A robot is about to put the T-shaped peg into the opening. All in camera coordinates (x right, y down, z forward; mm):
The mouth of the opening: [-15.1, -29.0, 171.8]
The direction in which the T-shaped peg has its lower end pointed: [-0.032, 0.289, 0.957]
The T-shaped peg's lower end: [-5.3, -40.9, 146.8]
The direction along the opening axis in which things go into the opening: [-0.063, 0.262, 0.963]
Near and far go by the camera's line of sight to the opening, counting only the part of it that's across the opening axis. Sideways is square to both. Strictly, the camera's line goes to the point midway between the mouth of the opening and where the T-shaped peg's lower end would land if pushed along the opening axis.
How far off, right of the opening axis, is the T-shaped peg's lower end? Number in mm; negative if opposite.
8.2
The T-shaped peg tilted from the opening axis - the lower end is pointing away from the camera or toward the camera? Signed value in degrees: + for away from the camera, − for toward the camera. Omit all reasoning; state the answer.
-2
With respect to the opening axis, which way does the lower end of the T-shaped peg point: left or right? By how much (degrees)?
right, 2°
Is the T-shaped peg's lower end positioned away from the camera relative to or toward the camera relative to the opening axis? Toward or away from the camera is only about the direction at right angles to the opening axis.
away
